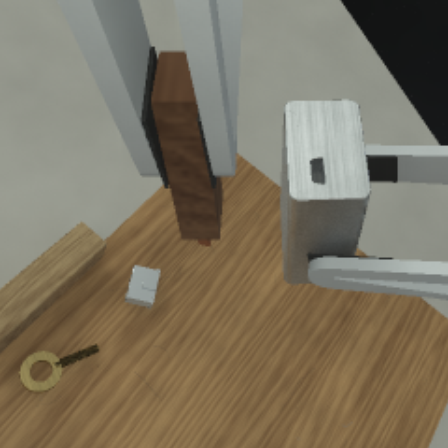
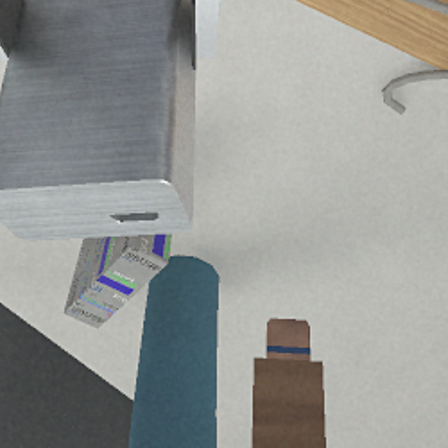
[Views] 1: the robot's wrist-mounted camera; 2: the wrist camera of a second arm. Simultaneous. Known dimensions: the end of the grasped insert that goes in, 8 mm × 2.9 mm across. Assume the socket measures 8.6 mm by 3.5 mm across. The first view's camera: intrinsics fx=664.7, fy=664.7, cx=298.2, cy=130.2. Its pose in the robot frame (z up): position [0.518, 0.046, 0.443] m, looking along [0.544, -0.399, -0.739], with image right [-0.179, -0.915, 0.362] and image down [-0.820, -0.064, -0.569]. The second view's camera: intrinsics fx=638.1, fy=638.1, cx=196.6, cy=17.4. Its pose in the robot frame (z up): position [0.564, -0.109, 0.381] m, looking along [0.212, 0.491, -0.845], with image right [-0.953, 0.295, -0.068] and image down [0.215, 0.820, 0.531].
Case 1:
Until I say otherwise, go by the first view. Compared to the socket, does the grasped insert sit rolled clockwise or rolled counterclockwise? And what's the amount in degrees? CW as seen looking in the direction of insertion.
Clockwise, 2 degrees
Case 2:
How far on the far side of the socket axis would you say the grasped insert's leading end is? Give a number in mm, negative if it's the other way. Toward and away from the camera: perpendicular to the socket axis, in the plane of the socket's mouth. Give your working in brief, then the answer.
The first view: tip at (206, 233), socket at (317, 170)
The second view: tip at (288, 320), socket at (135, 217)
Let g be the gap along the axis, d the offset away from the first view's camera, and s the offset to the right in the first view
s ≈ -27.6 mm
In the first view it looks -17.7 mm out along the axis: 0.55 g + 0.83 d + 0.12 s = -17.7
In the second view it looks 17.0 mm out along the axis: 0.93 g + 0.09 d - 0.36 s = 17.0
Solving: g = 9.9 mm, d = -23.9 mm
Final answer: -23.9
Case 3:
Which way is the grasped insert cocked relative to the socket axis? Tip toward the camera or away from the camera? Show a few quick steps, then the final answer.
If it were straight, the grasped insert would be seen about 28° from end-on
It's seen about 32° from end-on
Its back end leans 32 - 28 = 4° away from the camera, so its tip points toward the camera
Final answer: Toward
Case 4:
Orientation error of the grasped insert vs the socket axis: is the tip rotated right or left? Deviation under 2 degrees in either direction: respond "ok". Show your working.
Tip at (206, 233)
50 mm back along its center line: (180, 81)
If it were straight, that would be at (186, 95)
The difference has a component of 7.5 px left
At about 5.83 px/mm, that's 7.5 / 5.83 = 1.3 mm
Its back end leans asin(1.3 / 50) = 1° that way, so its tip points right
Final answer: ok
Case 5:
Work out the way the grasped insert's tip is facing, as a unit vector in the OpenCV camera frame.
[-0.02, 0.65, 0.76]
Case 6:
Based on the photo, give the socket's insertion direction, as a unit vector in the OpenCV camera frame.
[-0.04, 0.60, 0.80]
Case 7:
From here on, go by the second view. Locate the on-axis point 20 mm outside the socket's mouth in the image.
(125, 346)
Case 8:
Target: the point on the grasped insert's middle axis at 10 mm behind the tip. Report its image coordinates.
(288, 380)
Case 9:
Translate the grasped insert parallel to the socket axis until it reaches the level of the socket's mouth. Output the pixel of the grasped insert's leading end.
(284, 266)
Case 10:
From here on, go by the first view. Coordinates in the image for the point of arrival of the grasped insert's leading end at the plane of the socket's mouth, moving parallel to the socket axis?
(208, 253)
